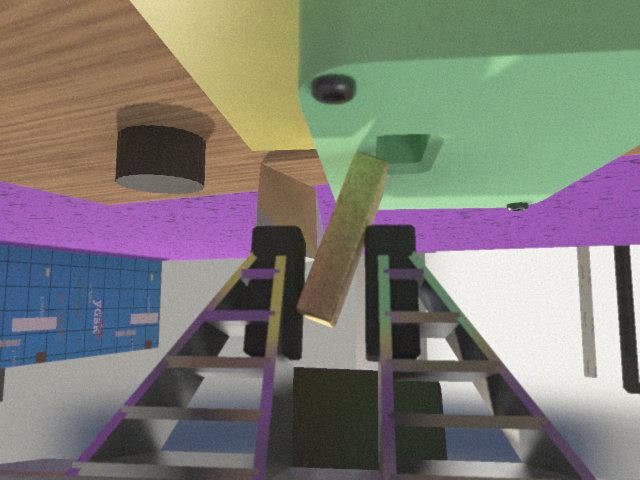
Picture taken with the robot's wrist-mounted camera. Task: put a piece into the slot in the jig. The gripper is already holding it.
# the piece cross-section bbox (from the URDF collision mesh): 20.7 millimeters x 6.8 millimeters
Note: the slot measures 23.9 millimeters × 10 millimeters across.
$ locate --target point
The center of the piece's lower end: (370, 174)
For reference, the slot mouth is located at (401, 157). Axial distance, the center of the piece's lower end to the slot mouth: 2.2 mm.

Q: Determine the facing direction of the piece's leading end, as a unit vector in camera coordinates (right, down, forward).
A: [0.35, -0.92, 0.18]
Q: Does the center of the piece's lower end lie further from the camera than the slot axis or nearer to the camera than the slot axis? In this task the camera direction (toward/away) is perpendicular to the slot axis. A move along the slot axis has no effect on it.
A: further
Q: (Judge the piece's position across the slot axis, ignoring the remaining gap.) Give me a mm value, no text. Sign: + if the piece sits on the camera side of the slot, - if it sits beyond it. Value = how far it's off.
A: -4
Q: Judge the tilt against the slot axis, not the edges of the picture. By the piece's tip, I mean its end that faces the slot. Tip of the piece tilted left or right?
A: Right
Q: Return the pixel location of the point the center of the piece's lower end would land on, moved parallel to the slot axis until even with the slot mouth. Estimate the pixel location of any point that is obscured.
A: (370, 164)
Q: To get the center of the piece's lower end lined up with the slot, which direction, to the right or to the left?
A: right
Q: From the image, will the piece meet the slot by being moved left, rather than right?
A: No
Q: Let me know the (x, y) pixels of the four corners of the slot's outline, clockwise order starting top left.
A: (376, 138), (434, 137), (420, 171), (375, 172)
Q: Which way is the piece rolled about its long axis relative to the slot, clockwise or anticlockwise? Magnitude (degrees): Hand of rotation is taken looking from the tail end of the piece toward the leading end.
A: clockwise, 1°
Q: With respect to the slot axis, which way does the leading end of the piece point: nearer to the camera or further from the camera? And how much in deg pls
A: further, 7°
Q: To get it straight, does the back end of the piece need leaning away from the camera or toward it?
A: Away from the camera
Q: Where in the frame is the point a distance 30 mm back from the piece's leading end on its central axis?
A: (320, 308)
